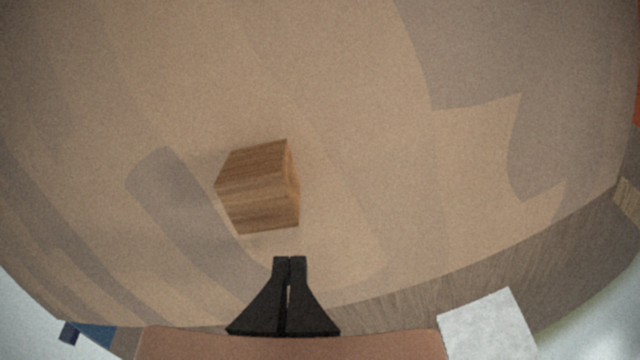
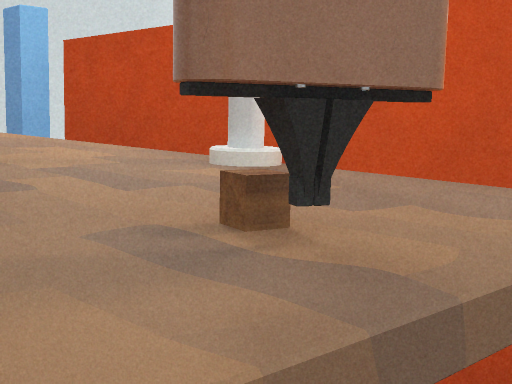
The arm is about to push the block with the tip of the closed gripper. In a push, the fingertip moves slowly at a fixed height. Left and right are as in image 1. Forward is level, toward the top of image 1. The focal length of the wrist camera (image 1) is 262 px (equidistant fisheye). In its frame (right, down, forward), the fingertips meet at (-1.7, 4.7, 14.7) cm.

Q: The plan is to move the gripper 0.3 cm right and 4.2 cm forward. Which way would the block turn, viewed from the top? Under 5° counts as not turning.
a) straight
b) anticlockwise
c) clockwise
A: b

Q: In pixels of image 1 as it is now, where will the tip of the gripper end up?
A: (289, 206)
